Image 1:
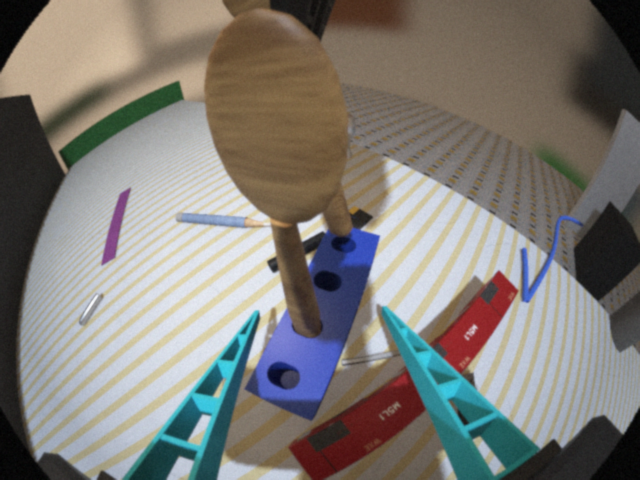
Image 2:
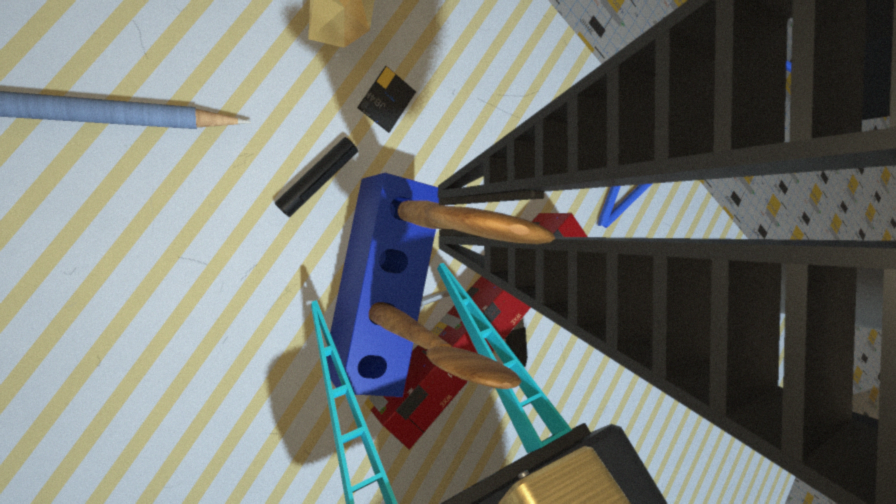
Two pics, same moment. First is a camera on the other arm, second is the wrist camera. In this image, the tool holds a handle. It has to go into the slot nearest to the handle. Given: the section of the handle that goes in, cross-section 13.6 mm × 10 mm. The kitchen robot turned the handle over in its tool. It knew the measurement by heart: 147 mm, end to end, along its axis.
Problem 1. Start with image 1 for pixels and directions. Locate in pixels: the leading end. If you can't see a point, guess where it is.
[342, 232]
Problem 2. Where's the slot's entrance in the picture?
[343, 244]
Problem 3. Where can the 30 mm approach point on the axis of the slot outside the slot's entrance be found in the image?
[346, 206]
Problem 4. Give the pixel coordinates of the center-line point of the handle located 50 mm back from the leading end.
[316, 154]
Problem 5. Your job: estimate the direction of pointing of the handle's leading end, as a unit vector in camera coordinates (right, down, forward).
[0.28, 0.63, 0.73]
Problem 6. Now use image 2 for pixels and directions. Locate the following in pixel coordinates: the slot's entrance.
[404, 209]
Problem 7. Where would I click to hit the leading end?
[411, 211]
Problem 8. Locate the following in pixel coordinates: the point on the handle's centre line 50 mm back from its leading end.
[428, 214]
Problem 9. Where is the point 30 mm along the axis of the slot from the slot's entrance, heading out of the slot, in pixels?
[428, 208]
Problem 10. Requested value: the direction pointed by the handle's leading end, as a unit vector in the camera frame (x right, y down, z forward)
[-0.20, -0.10, 0.97]
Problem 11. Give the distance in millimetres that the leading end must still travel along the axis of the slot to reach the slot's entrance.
12 mm
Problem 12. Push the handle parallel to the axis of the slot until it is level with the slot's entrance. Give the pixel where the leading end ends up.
[402, 211]
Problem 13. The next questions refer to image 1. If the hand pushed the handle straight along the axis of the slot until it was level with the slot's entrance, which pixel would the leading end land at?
[341, 245]
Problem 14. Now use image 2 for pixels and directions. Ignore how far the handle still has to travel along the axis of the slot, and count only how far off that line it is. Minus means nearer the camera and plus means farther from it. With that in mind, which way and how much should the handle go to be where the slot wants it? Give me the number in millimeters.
+1 mm
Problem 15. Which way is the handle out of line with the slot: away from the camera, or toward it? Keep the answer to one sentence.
It is out of line toward the camera.
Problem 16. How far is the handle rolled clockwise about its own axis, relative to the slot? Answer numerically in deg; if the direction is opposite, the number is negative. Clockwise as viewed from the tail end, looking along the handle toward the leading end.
-1.0
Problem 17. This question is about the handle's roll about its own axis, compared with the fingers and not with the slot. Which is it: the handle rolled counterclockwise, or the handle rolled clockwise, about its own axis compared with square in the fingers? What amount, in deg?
Clockwise, 12.4 degrees
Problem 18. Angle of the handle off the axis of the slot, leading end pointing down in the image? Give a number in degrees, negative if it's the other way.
-1.3
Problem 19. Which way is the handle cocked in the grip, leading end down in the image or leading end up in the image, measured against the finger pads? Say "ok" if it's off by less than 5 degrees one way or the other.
ok
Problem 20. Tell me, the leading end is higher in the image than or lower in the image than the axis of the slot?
Lower
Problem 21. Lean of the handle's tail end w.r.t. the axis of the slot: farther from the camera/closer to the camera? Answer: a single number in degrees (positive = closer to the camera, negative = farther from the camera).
14.4
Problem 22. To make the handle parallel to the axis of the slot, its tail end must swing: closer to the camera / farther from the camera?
Farther
